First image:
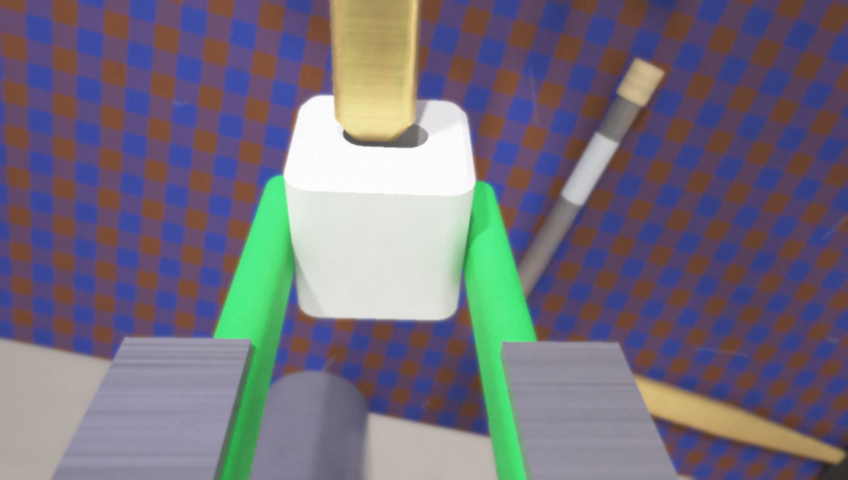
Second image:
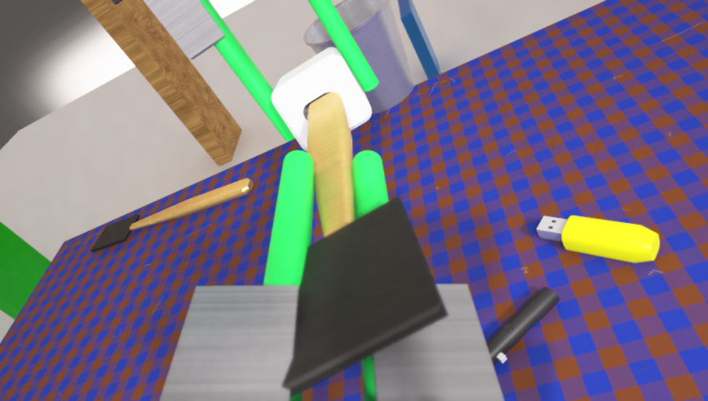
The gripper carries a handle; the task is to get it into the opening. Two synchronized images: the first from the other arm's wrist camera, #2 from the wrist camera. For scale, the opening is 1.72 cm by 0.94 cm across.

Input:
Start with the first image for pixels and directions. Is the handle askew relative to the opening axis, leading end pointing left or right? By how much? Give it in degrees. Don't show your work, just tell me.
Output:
0°
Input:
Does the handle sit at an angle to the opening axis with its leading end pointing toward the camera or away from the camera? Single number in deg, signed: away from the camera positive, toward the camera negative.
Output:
-2
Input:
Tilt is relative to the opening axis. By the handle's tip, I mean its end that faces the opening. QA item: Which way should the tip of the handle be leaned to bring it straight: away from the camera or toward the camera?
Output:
The tip should be leaned 2° away from the camera.
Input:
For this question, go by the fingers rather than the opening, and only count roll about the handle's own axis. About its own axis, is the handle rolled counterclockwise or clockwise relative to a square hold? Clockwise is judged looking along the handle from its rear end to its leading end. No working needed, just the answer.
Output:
counterclockwise
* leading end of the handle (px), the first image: [374, 134]
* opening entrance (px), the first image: [385, 134]
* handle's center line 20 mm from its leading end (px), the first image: [375, 36]
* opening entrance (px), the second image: [321, 107]
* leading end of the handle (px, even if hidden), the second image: [324, 103]
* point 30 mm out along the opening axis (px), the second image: [321, 123]
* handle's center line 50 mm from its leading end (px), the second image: [328, 136]
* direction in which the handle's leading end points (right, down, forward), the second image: [-0.08, -0.40, 0.92]
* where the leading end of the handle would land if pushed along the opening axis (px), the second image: [324, 103]
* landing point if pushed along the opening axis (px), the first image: [374, 135]
